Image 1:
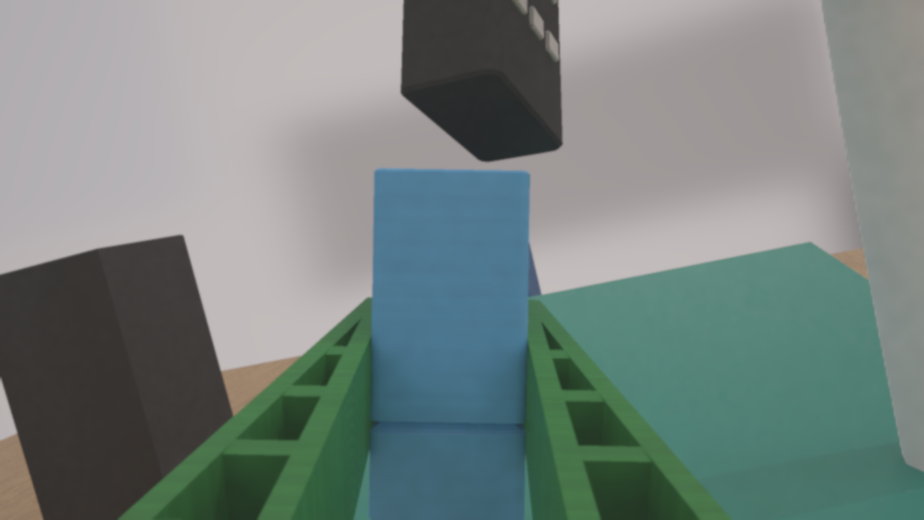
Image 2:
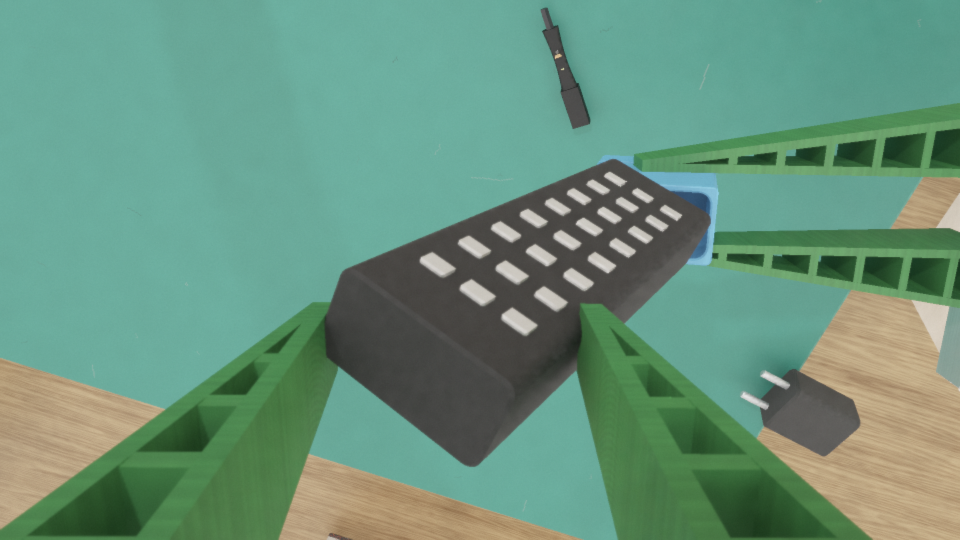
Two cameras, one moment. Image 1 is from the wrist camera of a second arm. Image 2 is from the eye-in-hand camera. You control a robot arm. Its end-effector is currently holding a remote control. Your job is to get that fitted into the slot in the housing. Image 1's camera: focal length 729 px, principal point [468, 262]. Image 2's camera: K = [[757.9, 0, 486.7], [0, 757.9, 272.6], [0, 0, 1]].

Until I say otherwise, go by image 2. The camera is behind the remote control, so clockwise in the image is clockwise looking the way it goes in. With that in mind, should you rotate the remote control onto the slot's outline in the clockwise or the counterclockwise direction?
Rotate it in the counterclockwise direction.

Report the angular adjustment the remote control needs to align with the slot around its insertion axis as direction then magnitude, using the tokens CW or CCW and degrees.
CCW 25

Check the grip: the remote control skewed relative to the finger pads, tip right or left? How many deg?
right, 30 degrees

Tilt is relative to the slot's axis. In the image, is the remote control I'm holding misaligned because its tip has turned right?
Yes

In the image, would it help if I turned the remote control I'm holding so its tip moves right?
No

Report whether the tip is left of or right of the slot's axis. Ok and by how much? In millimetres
right, 0.5 mm

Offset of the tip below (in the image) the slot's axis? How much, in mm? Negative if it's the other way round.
-5.5

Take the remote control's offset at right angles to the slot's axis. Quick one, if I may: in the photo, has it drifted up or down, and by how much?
Up, 5.5 mm

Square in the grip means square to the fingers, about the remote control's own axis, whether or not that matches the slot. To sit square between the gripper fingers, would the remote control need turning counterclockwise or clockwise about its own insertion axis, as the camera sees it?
Counterclockwise

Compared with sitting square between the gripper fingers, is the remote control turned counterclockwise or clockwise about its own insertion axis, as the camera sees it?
Clockwise
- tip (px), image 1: [487, 124]
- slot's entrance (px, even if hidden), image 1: [454, 182]
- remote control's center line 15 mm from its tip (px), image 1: [487, 45]
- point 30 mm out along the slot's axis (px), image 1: [457, 7]
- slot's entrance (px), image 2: [645, 223]
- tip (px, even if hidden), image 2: [646, 212]
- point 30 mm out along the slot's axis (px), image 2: [638, 249]
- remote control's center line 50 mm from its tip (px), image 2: [576, 257]
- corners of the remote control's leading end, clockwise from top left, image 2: [611, 157], [712, 217], [681, 266], [586, 207]
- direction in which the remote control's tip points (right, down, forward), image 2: [0.49, -0.27, 0.83]
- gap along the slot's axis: 10.1 mm
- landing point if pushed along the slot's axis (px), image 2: [648, 204]
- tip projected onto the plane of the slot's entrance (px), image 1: [486, 183]

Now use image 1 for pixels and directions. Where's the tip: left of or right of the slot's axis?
right

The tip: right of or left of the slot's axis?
right
